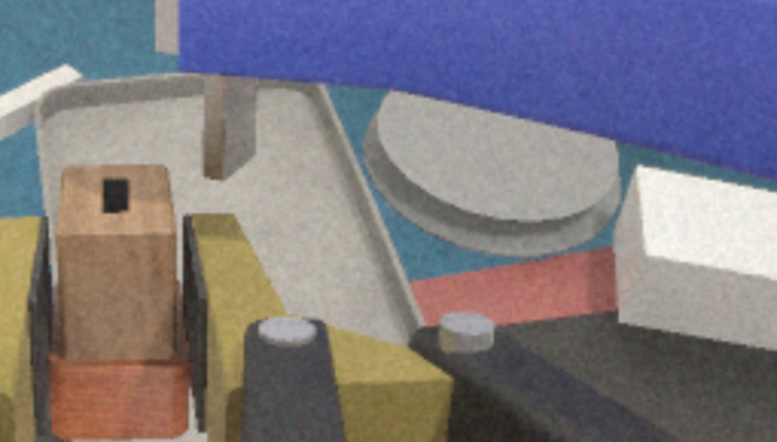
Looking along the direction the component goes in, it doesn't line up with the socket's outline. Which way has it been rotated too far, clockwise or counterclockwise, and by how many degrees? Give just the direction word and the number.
clockwise 29
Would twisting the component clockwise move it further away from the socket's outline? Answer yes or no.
Yes
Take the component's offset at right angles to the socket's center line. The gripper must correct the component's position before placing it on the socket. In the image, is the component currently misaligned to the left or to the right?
To the right
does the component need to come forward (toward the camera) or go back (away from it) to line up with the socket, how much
forward, 4.8 mm
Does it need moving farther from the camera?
No.
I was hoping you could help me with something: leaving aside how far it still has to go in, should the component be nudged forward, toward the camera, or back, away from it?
forward
